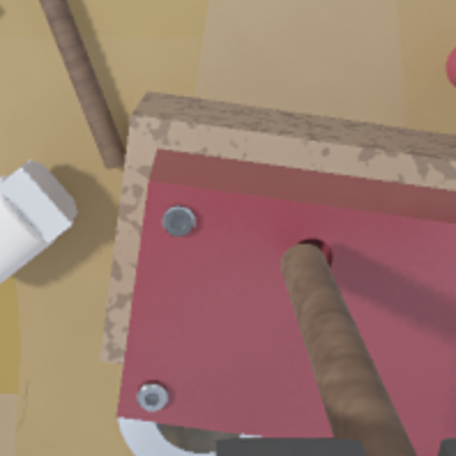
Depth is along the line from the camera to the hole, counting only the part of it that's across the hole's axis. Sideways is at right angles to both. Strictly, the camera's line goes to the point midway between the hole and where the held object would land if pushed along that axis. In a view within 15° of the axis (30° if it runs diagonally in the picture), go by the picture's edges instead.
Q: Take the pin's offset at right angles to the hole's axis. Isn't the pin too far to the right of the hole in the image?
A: No
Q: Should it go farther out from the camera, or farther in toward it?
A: Farther out from the camera, 2.7 mm.
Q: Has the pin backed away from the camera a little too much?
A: No
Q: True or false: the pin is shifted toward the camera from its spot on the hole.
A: True
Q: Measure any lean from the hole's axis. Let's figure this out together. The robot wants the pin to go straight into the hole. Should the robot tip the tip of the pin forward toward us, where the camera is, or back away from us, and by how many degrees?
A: Back away from us, 7 degrees.
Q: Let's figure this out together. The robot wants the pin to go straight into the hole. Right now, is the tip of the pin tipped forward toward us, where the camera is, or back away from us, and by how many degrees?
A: Forward toward us, 7 degrees.
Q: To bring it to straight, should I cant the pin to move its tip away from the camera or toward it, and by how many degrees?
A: Tip away from the camera, 7°
